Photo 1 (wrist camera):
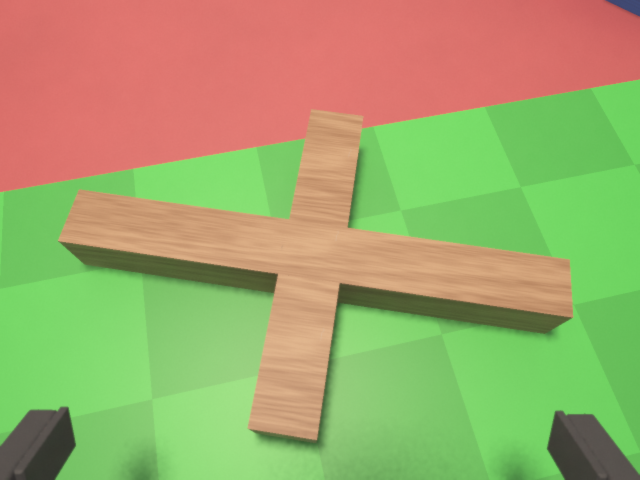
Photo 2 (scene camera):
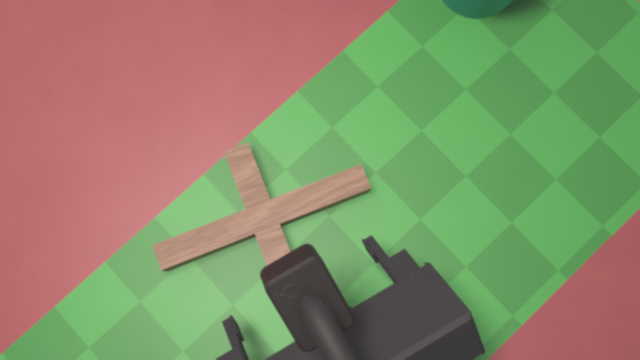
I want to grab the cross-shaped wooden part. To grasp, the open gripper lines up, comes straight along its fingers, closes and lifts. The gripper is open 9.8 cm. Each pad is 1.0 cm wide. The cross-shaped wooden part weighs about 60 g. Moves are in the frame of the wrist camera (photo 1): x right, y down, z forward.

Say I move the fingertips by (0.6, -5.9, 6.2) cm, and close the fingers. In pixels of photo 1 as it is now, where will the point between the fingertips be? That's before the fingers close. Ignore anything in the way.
(333, 176)

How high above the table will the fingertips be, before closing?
2.5 cm

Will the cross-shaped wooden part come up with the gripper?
No.

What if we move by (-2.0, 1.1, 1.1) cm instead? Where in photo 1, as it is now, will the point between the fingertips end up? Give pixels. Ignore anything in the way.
(226, 456)

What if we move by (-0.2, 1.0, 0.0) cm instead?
(303, 475)

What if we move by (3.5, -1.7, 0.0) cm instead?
(482, 342)

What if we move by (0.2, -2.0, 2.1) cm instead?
(323, 313)

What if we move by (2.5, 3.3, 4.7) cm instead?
(399, 478)

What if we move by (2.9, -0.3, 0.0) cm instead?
(454, 413)

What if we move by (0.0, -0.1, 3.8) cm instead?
(314, 372)
